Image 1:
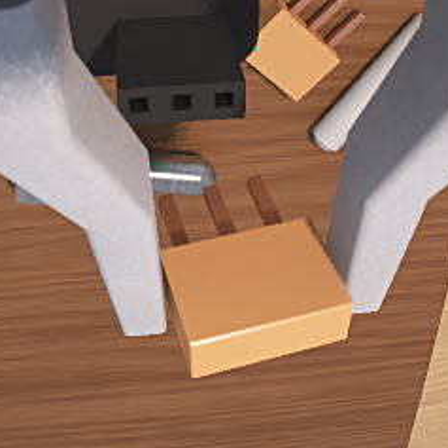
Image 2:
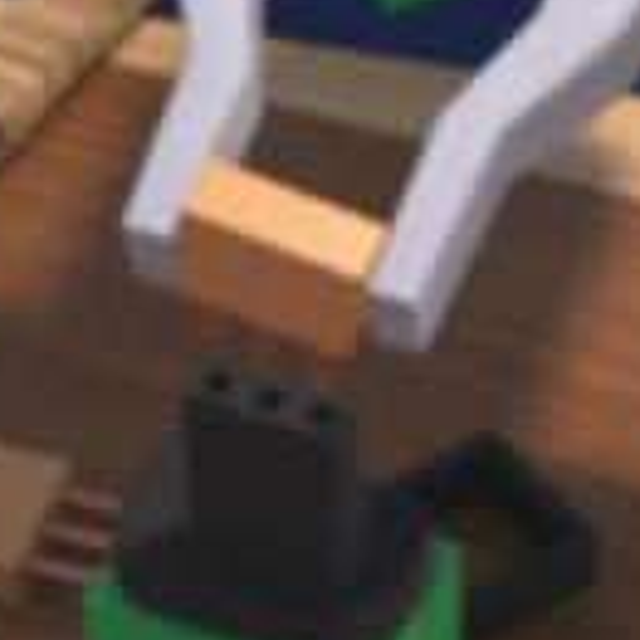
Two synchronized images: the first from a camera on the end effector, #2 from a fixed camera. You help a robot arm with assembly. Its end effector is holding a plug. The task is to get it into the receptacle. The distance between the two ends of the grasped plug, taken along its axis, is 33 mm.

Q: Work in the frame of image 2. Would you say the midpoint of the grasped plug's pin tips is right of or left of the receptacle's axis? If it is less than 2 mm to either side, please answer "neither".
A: neither

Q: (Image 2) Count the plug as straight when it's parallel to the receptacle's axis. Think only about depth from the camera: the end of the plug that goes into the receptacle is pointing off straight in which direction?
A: Away from the camera

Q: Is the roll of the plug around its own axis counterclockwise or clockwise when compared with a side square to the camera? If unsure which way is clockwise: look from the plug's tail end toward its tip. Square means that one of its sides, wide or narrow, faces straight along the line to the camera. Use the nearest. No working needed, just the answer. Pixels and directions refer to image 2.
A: Clockwise

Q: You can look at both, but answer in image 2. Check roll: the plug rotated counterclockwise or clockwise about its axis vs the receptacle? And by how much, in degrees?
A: Counterclockwise, 1.6°

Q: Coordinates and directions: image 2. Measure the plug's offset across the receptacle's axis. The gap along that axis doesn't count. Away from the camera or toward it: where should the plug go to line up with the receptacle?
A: Away from it

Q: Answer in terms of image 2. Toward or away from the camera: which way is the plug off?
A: Toward the camera
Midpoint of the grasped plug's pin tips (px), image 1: [209, 190]
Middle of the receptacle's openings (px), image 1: [181, 103]
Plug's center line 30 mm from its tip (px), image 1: [265, 325]
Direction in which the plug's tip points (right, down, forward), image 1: [-0.29, -0.74, 0.61]
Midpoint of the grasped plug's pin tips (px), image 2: [263, 359]
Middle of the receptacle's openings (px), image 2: [269, 397]
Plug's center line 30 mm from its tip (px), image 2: [281, 232]
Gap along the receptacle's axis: 16.8 mm
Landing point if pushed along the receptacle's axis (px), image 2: [267, 444]
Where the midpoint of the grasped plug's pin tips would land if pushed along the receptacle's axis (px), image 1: [201, 140]
